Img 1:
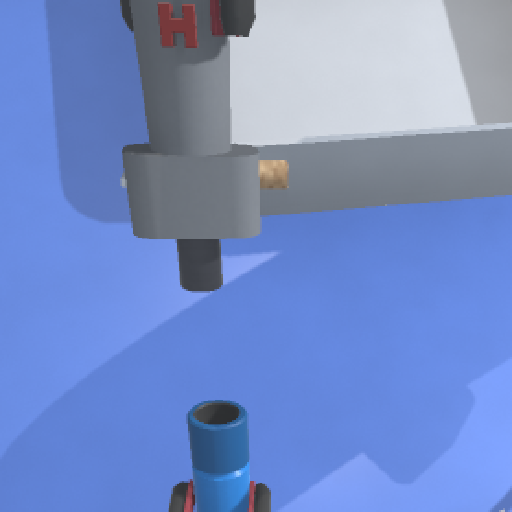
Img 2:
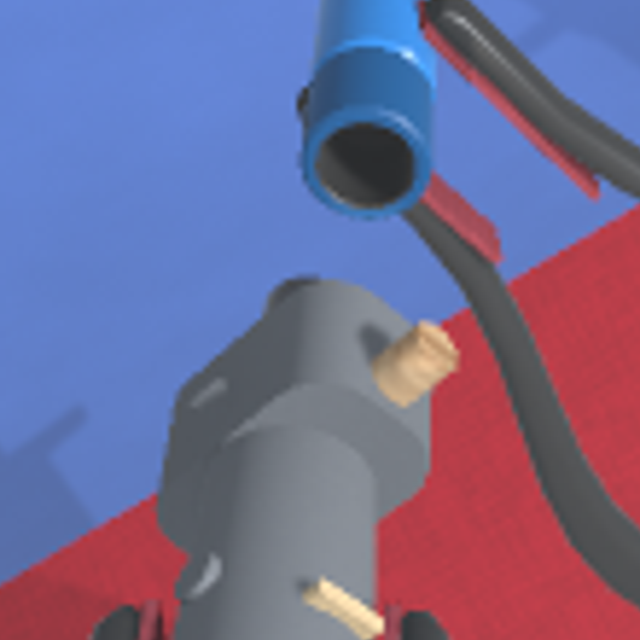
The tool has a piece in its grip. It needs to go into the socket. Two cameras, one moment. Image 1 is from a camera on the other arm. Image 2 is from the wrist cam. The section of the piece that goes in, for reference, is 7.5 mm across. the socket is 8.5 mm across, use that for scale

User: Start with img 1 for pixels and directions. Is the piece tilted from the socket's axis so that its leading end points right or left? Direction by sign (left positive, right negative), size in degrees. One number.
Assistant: 0.0
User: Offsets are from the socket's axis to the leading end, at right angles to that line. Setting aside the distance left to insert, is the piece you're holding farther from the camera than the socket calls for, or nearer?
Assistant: Farther
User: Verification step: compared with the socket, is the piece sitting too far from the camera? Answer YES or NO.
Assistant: YES
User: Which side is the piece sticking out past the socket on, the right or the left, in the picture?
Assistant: left
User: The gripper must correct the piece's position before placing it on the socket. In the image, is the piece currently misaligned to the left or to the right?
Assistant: To the left
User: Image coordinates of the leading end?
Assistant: (201, 285)
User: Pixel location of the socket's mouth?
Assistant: (217, 413)
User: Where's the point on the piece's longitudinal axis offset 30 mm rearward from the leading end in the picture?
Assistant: (186, 85)
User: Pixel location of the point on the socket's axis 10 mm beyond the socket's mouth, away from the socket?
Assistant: (213, 365)
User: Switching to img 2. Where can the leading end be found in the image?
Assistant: (310, 312)
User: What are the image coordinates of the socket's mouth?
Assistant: (366, 167)
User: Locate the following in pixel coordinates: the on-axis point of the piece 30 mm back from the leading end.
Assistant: (282, 572)
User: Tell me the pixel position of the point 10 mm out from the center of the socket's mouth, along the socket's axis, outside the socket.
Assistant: (360, 232)
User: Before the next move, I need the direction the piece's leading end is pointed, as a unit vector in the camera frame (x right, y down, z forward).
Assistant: [0.00, -0.72, 0.69]
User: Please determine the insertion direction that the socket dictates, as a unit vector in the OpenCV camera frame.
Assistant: [0.00, -0.72, 0.69]
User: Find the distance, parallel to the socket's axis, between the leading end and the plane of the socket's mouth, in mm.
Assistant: 24 mm
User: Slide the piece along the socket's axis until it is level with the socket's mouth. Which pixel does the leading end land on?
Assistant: (327, 149)
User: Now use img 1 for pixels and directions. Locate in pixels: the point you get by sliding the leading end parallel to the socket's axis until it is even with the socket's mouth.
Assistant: (211, 404)
